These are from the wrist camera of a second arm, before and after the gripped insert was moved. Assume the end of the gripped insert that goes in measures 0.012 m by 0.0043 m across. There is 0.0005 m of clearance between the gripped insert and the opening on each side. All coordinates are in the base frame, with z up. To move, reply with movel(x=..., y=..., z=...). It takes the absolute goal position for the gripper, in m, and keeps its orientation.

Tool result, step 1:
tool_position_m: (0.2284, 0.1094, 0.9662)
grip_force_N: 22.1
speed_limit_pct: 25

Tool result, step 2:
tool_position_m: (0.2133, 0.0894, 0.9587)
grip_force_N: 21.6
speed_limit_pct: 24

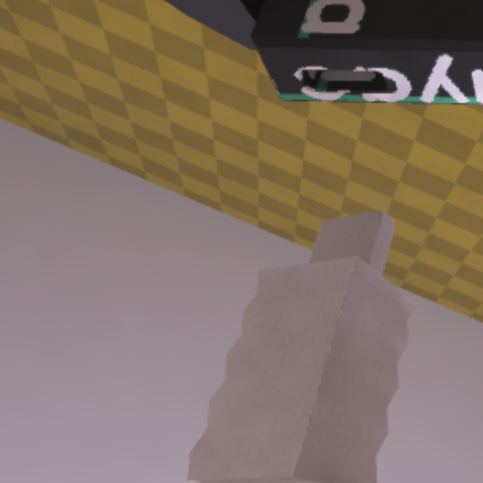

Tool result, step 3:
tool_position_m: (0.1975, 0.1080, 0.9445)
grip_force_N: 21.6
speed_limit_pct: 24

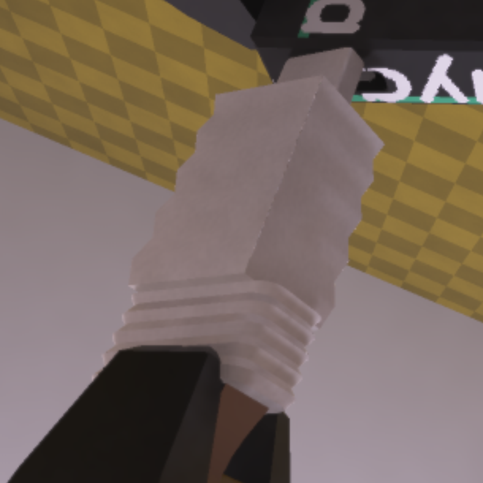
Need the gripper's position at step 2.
(0.2133, 0.0894, 0.9587)

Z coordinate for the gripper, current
0.9445
